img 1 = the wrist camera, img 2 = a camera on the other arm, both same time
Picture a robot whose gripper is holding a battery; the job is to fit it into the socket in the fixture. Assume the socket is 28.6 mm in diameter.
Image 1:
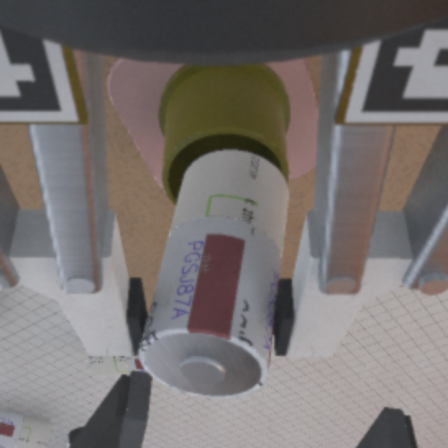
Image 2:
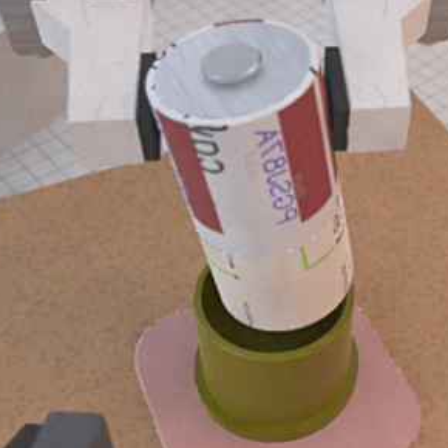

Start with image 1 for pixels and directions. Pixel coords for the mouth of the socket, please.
(225, 180)
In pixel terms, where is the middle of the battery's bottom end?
(235, 191)
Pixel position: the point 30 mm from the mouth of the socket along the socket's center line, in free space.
(226, 274)
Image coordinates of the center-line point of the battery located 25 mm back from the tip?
(220, 270)
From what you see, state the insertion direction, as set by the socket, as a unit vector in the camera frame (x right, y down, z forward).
[0.01, -0.82, 0.57]
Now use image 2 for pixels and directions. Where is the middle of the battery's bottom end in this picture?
(286, 275)
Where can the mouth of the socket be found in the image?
(274, 291)
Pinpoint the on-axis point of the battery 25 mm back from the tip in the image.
(263, 184)
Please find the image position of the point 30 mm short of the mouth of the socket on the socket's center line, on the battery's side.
(270, 181)
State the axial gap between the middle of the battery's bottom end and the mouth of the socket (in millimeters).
4
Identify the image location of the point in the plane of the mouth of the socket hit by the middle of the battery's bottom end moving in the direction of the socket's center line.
(286, 289)
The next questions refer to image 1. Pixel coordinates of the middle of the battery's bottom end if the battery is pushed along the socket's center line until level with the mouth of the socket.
(235, 179)
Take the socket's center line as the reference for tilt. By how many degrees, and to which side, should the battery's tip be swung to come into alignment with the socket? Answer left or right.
8 degrees, left
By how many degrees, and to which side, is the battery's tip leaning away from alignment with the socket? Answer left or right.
8 degrees, right
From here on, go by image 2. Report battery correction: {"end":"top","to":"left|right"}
{"end":"top","to":"right"}
